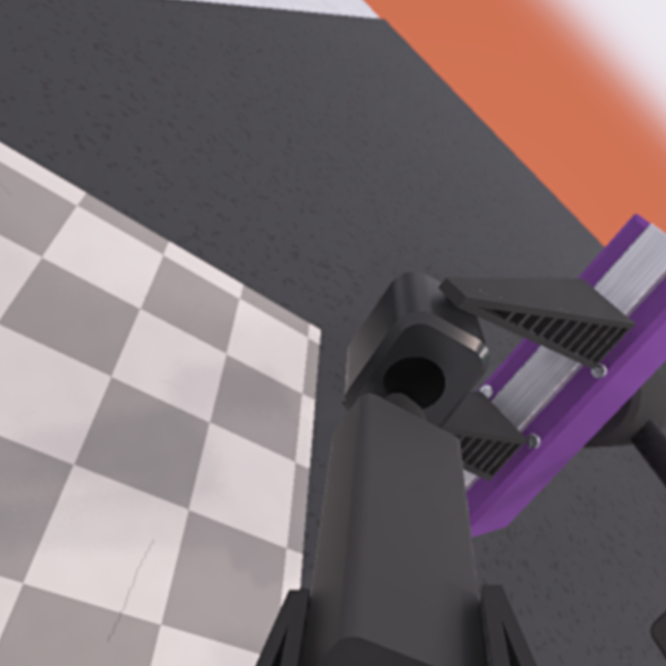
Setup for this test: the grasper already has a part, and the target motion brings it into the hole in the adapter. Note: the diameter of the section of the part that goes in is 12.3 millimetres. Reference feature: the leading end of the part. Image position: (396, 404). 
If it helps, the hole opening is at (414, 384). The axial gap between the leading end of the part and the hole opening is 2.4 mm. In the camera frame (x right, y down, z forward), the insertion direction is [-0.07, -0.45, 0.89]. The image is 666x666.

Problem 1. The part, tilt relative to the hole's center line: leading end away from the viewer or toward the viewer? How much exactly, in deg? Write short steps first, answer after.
Leading end at (396, 404)
50 mm back along its center line: (396, 598)
If it were straight, that would be at (408, 590)
The difference has a component of 6.7 px away from the viewer
At about 4.67 px/mm, that's 6.7 / 4.67 = 1.4 mm
Its rear end leans asin(1.4 / 50) = 2° that way, so its leading end points toward the viewer
So: 2 degrees toward

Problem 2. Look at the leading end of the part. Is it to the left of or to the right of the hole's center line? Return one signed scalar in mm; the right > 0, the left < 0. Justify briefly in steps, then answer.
Leading end at (396, 404), hole at (414, 384)
Gap along the axis ≈ 2.4 mm
Pushed straight in, it lands at (396, 398)
Its miss has a component of 18.8 px to the left
Scale that way ≈ 4.54 px/mm
Offset = 18.8 / 4.54 = 4.1 mm
So: -4.1

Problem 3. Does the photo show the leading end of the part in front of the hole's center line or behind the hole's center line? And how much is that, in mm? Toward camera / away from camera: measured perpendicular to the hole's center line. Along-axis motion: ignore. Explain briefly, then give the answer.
Leading end at (396, 404), hole at (414, 384)
Gap along the axis ≈ 2.4 mm
Pushed straight in, it lands at (396, 398)
Its miss has a component of 12.2 px away from the viewer
Scale that way ≈ 3.83 px/mm
Offset = 12.2 / 3.83 = 3.2 mm
So: 3.2 mm behind

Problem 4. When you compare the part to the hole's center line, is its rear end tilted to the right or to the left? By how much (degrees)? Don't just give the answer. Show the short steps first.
Leading end at (396, 404)
50 mm back along its center line: (396, 598)
If it were straight, that would be at (408, 590)
The difference has a component of 13.5 px to the left
At about 6.62 px/mm, that's 13.5 / 6.62 = 2.0 mm
Its rear end leans asin(2.0 / 50) = 2° that way, so its leading end points to the right
So: 2 degrees left
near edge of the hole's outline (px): (411, 356)
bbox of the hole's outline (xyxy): [382, 356, 445, 410]
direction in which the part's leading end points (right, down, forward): [-0.03, -0.47, 0.88]
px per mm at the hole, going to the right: 4.6
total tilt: 3 degrees
